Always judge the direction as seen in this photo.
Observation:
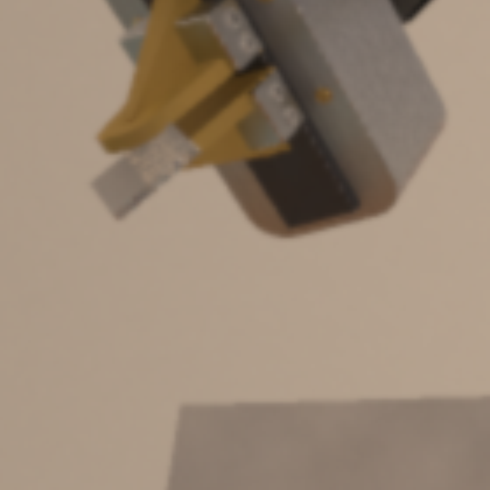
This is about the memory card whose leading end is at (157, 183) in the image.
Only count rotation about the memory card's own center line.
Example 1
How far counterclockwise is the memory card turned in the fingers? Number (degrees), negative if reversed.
16
